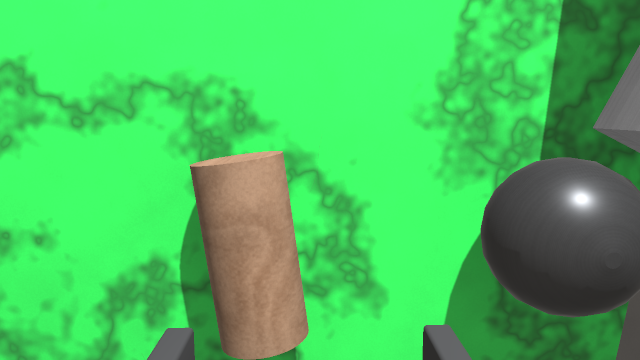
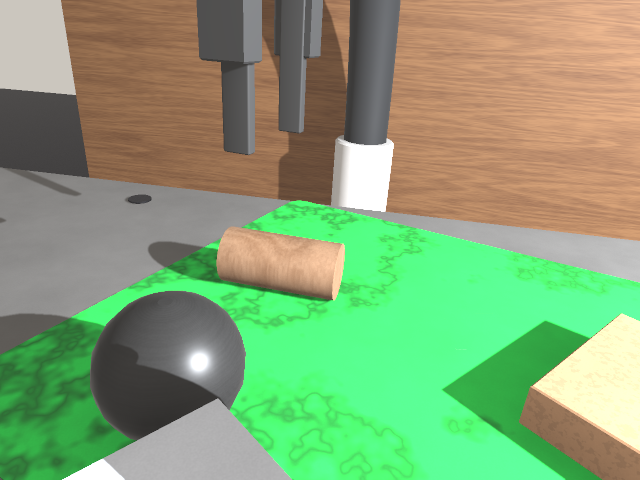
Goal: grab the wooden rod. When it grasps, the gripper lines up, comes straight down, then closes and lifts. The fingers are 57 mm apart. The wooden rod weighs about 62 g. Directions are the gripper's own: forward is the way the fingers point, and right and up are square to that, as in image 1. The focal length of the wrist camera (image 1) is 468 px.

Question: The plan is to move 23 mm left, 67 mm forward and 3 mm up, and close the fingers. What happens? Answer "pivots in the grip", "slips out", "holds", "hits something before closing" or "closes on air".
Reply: closes on air
